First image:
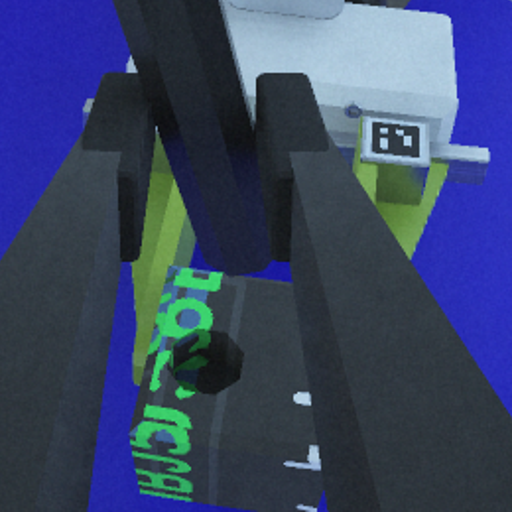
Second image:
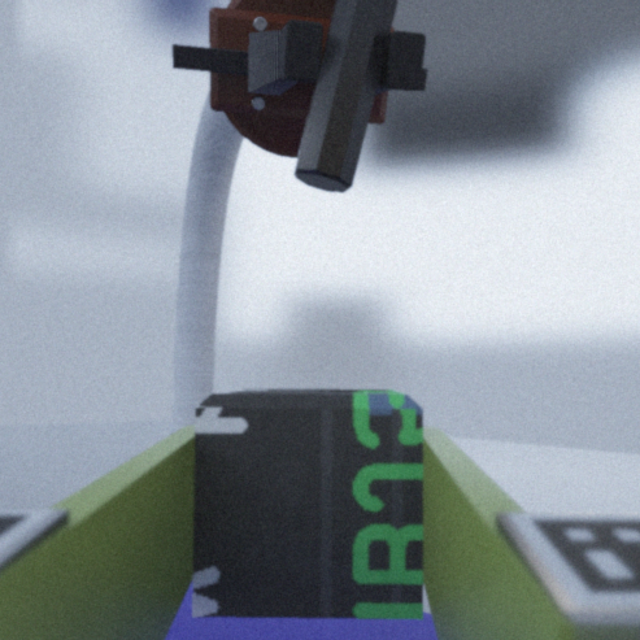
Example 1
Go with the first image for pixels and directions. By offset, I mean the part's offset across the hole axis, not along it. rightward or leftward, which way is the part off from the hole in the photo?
rightward
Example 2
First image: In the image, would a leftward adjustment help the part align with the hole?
Yes
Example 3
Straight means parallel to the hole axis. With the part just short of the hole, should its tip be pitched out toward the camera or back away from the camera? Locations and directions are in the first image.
Back away from the camera
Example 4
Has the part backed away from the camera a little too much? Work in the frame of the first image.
No
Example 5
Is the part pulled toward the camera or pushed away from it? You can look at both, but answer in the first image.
pulled
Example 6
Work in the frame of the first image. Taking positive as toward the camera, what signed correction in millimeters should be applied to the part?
-2.3 mm
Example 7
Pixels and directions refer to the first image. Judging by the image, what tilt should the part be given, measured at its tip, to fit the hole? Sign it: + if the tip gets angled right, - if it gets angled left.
-13°
